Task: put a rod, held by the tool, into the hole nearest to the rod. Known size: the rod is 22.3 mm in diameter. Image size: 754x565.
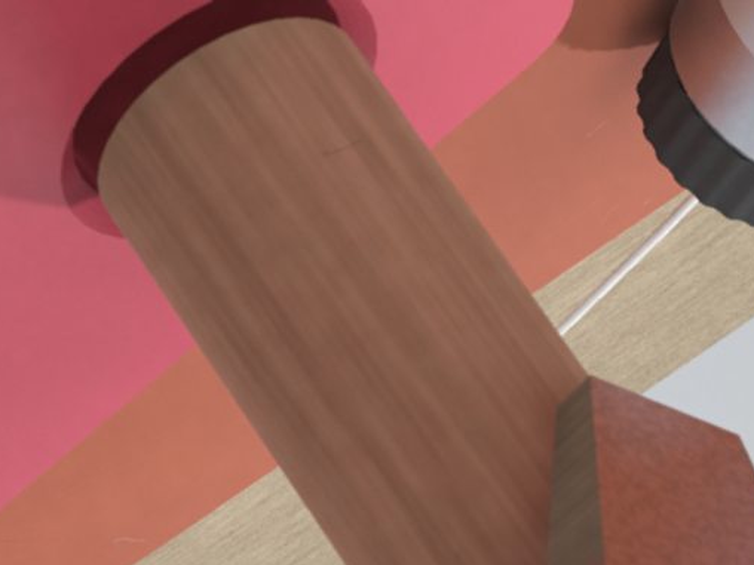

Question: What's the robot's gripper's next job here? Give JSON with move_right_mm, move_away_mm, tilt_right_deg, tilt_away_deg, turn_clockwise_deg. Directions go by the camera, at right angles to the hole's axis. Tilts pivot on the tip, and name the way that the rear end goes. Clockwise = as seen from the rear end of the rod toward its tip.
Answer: {"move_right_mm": 0.0, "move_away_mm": 0.0, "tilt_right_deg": 0, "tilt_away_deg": 0, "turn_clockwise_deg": 0}
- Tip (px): (235, 132)
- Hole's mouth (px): (227, 121)
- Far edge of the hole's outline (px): (268, 181)
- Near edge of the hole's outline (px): (174, 44)
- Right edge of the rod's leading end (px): (356, 49)
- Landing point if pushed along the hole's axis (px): (227, 121)
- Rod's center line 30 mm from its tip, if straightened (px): (457, 455)
